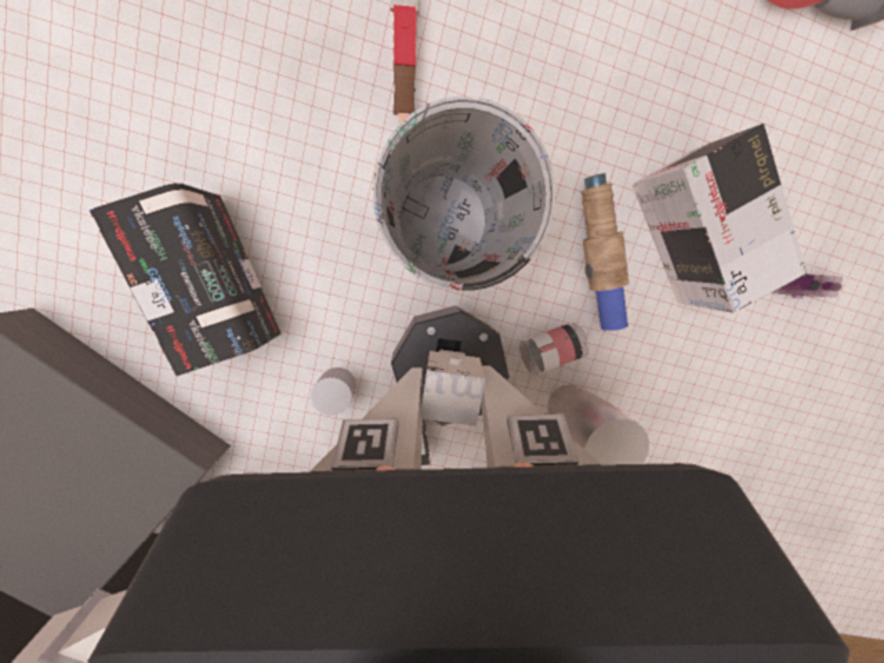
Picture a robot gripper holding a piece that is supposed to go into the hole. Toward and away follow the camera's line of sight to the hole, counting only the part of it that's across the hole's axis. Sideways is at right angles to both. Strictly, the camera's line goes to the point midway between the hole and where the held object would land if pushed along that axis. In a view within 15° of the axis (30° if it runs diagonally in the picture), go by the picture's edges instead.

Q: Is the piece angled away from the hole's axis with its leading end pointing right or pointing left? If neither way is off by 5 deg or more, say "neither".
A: Right
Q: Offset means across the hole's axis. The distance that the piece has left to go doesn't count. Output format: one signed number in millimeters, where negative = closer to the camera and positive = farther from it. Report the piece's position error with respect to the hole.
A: -1.1
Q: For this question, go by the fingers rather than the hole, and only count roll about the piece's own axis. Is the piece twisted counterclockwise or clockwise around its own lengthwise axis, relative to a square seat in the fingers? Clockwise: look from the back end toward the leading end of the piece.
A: Clockwise
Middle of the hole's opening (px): [448, 348]
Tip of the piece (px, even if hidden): [450, 360]
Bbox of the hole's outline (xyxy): [436, 338, 461, 357]
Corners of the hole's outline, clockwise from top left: [438, 338], [461, 341], [458, 357], [436, 355]
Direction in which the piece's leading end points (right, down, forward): [0.01, -0.25, 0.97]
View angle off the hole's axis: 16 deg
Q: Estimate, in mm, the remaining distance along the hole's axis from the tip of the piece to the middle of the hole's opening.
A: Hard to tell at this size: roughly 9 to 29 mm. A closer look would help.
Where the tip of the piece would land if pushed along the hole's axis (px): [445, 347]
